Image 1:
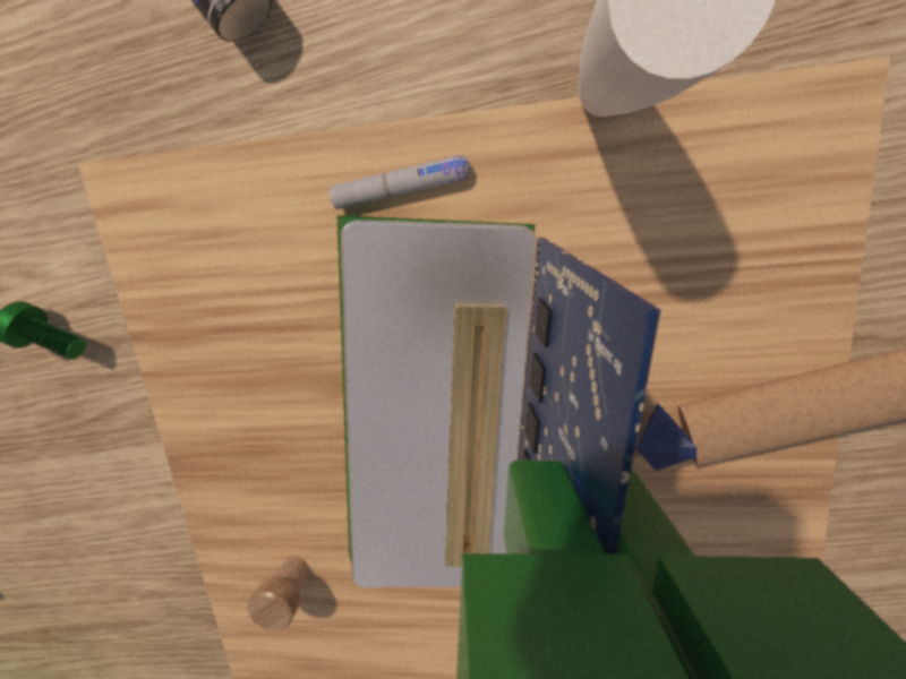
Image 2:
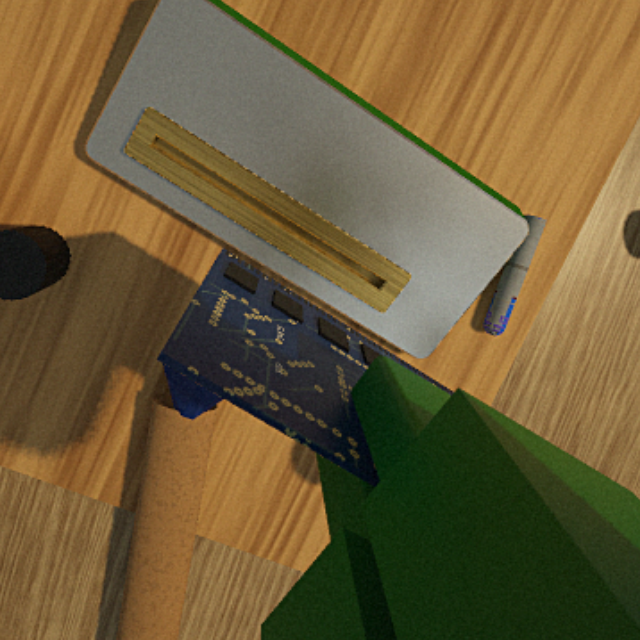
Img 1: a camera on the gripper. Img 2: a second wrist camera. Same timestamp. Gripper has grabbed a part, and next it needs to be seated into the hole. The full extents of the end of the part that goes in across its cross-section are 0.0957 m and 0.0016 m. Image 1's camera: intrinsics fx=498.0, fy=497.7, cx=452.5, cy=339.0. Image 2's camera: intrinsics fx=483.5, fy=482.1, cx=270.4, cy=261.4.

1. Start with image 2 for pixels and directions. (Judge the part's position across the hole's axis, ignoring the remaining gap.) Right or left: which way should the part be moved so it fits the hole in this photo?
left
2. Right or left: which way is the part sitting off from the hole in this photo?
right
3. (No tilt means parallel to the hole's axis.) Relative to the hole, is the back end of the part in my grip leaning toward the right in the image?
No
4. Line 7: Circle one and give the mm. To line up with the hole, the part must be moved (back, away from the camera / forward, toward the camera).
Forward, toward the camera, 33 mm
